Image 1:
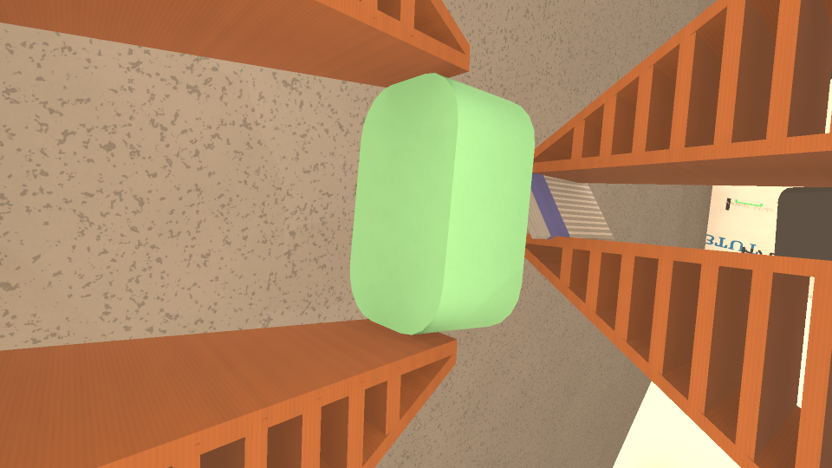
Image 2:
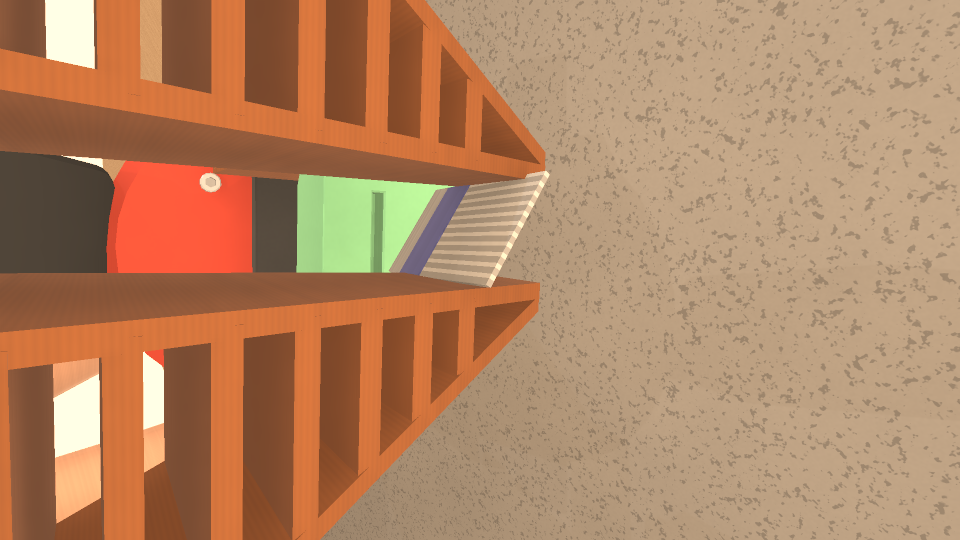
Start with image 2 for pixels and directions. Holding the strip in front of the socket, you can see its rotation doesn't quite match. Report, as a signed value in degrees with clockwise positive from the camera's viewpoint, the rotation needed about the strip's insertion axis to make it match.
-31 degrees
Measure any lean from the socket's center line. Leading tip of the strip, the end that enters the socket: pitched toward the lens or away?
Away
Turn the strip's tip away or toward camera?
toward
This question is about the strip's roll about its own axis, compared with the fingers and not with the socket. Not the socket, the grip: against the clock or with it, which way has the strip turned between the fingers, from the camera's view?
with
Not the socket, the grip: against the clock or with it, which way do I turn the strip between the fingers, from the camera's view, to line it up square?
against
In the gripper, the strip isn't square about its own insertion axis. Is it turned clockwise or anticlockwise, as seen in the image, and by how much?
clockwise, 31°
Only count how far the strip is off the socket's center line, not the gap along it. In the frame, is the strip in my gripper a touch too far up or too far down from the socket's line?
up
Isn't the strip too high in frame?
Yes
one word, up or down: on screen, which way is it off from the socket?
up
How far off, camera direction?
2 mm too far from the camera.
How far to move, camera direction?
2 mm toward the camera.
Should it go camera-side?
Yes.
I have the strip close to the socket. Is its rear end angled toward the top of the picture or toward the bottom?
Top
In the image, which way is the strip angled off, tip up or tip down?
Tip down
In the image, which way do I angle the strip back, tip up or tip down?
Tip up
